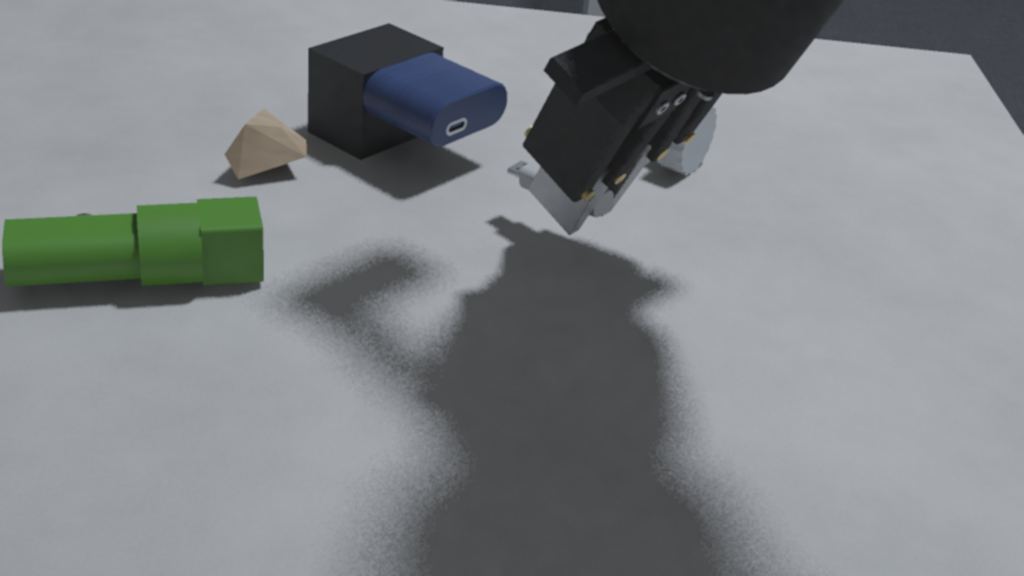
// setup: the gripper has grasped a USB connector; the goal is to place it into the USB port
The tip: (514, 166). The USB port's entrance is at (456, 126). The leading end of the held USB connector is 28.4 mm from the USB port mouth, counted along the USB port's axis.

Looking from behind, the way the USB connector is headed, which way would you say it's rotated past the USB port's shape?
Counterclockwise.

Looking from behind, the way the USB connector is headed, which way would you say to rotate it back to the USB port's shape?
Clockwise.

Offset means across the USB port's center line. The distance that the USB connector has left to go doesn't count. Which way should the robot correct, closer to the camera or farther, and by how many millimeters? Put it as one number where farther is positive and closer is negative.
-2.6 mm

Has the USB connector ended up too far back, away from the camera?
Yes

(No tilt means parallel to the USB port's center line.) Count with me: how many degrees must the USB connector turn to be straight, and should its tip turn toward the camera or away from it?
4.6 degrees, toward the camera.

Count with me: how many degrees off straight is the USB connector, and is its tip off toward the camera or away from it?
4.6 degrees, away from the camera.

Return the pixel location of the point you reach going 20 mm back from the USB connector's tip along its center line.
(557, 184)

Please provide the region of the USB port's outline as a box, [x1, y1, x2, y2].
[448, 121, 464, 132]

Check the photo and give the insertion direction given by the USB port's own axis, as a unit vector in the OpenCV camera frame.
[-0.75, -0.42, 0.51]

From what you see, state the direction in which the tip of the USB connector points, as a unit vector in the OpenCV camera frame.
[-0.73, -0.36, 0.58]

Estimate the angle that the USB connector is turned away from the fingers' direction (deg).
59.5

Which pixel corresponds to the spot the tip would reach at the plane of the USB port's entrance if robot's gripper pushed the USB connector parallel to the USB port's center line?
(455, 137)
